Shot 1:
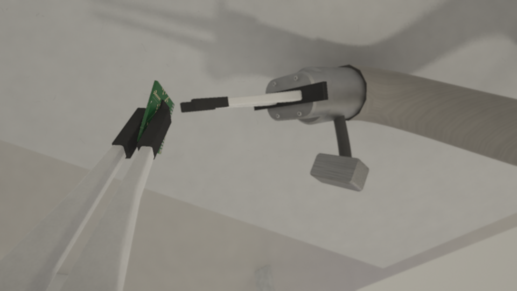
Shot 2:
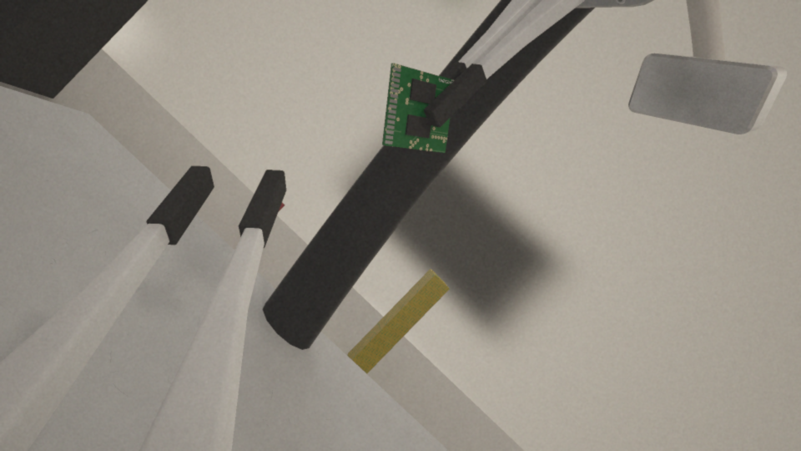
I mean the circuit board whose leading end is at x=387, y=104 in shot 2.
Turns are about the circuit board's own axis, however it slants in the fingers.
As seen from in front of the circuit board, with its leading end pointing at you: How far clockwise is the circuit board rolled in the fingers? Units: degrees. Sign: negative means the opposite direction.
-9
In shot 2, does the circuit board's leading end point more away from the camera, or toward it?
Toward
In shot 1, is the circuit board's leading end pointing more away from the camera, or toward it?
Away
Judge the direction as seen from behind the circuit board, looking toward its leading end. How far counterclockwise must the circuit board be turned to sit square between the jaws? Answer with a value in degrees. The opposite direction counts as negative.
9
